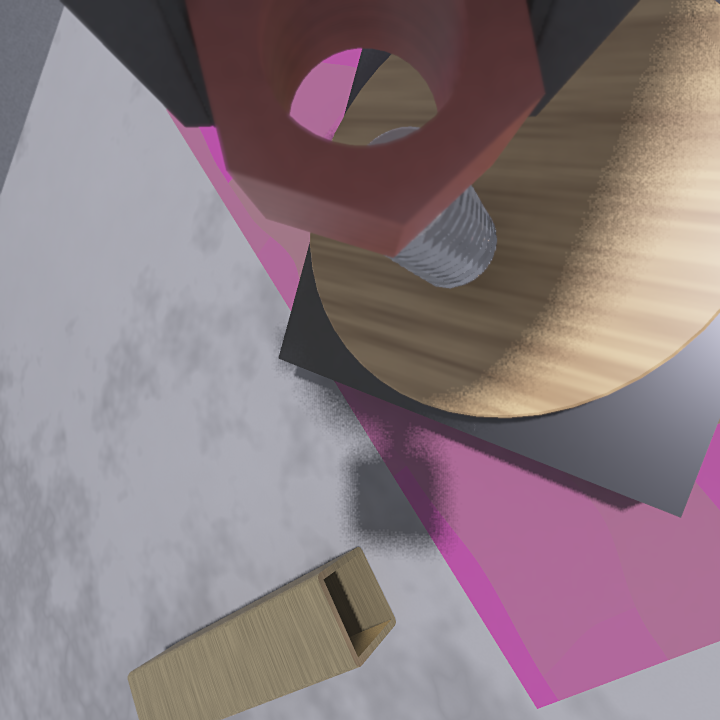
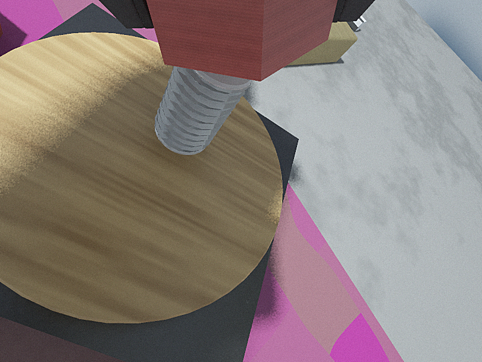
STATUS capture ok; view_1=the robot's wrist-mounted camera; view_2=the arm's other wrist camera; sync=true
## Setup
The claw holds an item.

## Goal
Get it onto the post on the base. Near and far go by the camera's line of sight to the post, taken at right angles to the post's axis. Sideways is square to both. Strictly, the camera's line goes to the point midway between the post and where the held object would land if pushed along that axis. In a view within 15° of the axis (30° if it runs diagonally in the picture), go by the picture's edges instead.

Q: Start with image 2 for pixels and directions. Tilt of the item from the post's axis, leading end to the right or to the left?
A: Right
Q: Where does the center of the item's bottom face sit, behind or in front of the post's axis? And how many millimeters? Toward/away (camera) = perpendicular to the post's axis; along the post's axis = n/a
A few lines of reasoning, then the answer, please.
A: Image 2: leading end at (238, 28), post at (221, 55)
Image 1: leading end at (363, 125), post at (392, 185)
Let g be the gap along the axis, d the offset away from image 2's camera, and s the offset to the right in image 2
s ≈ 0.6 mm
In image 2 it looks 7.7 mm out along the axis: 0.81 g + 0.58 d = 7.7
In image 1 it looks 9.8 mm out along the axis: 0.57 g - 0.45 d + 0.68 s = 9.8
Solving: g = 12.8 mm, d = -4.6 mm
Final answer: In front, 4.6 mm
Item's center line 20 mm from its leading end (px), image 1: (362, 39)
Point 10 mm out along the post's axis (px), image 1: (367, 161)
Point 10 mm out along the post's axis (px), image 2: (236, 27)
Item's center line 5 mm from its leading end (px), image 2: (237, 6)
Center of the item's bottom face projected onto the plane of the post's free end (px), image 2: (218, 65)
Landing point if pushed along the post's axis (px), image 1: (395, 161)
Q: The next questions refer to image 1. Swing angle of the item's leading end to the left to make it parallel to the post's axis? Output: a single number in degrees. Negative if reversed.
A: -18
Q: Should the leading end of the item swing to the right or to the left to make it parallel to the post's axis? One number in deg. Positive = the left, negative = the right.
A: -18
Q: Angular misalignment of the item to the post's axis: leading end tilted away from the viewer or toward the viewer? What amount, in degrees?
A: Away, 24°
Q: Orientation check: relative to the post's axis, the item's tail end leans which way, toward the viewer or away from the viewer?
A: Toward
